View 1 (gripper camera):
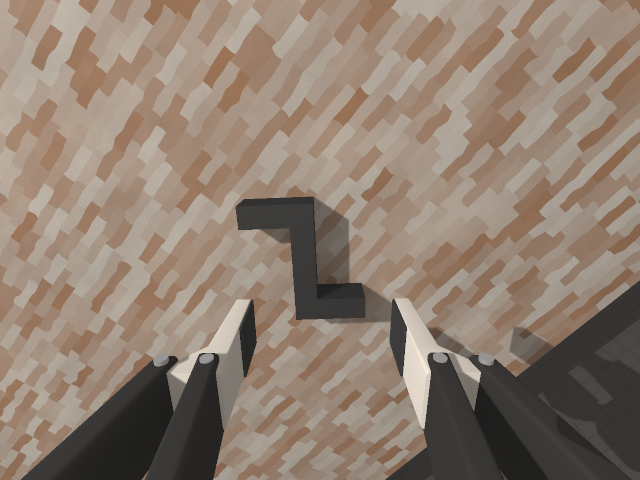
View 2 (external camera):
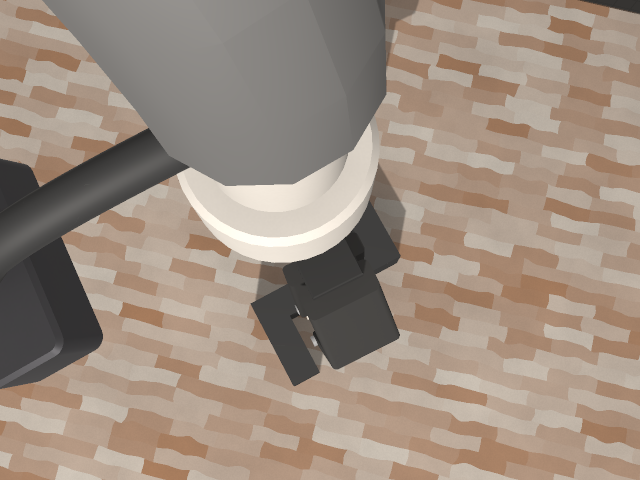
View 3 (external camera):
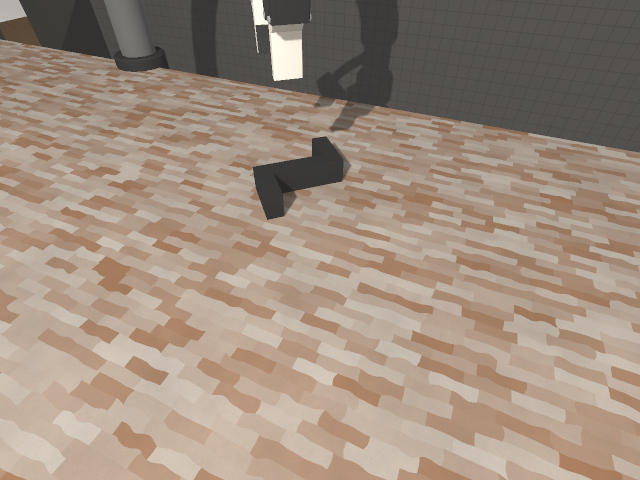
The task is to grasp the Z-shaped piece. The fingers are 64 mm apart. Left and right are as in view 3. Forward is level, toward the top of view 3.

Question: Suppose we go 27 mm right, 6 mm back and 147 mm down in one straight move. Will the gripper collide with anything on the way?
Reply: Yes.
